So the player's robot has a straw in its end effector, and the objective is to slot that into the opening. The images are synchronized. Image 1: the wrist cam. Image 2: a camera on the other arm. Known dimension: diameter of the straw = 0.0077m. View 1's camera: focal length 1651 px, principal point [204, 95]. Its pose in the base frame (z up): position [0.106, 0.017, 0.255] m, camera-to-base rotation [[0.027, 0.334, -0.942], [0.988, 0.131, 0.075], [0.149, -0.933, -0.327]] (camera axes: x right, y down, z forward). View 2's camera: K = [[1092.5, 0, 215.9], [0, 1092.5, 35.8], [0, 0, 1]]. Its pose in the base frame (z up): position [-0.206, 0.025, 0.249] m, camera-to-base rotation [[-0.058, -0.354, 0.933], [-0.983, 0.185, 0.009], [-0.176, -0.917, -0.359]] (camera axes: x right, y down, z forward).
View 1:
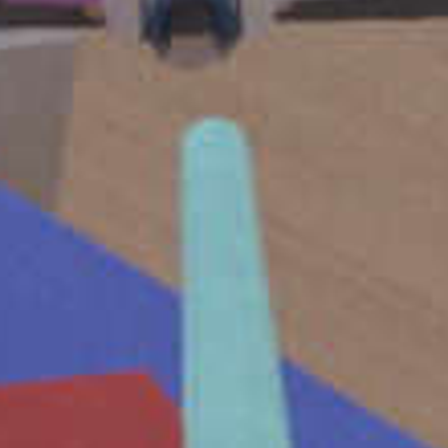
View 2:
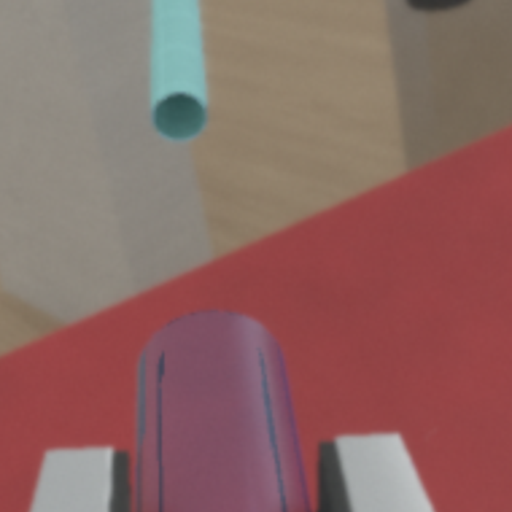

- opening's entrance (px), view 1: [192, 27]
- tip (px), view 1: [214, 149]
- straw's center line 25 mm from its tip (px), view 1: [219, 223]
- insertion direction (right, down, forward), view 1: [-0.03, -0.34, 0.94]
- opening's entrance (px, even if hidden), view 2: [211, 370]
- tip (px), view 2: [179, 117]
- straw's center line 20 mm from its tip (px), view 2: [177, 52]
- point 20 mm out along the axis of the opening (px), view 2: [201, 253]
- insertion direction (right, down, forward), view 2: [0.06, 0.34, -0.94]
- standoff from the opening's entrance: 52.1 mm
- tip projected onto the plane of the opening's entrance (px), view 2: [194, 356]
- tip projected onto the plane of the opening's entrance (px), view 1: [202, 15]

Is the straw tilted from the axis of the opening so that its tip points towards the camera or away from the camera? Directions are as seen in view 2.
away

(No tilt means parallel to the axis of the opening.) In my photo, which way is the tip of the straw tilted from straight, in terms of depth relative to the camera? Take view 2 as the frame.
Away from the camera

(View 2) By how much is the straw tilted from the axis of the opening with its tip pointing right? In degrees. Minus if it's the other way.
-0.6

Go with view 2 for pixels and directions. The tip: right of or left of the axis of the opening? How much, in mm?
1.5 mm left

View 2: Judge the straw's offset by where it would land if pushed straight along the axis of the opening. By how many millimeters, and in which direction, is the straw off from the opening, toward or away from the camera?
1.7 mm toward the camera

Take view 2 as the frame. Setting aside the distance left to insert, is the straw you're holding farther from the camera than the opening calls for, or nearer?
Nearer

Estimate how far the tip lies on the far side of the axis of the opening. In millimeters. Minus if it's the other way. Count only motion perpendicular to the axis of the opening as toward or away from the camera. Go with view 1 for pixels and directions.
-1.6

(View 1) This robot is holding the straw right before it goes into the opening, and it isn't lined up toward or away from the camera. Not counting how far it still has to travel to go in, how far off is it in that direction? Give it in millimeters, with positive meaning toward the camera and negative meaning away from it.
+1.6 mm

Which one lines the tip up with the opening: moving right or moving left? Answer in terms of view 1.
left

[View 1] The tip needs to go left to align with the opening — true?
yes
